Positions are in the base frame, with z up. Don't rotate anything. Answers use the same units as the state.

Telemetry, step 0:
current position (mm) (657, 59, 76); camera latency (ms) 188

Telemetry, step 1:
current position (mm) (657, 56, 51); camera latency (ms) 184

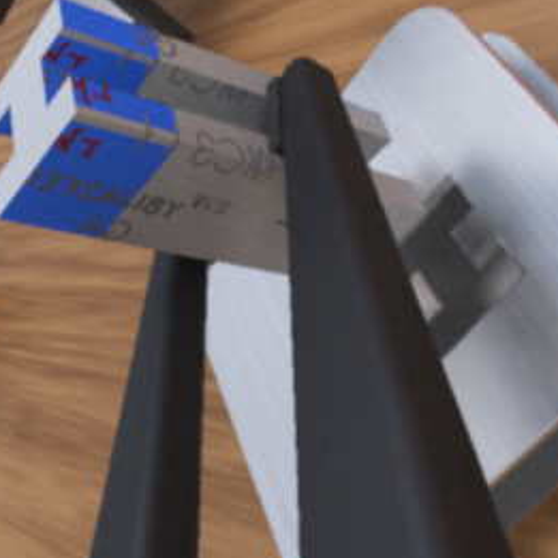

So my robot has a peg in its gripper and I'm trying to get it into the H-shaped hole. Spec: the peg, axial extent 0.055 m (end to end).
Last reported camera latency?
184 ms

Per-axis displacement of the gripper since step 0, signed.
(0, -3, -25)
